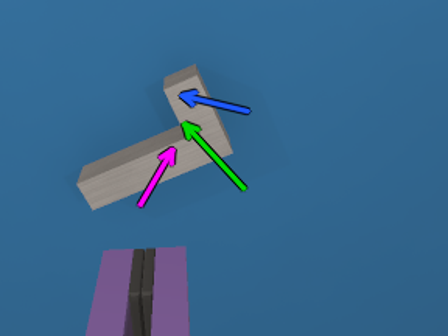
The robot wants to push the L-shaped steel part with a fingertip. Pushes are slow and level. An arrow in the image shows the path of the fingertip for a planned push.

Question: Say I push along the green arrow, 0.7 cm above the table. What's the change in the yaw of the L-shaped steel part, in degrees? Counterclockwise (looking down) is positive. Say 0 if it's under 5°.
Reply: 30
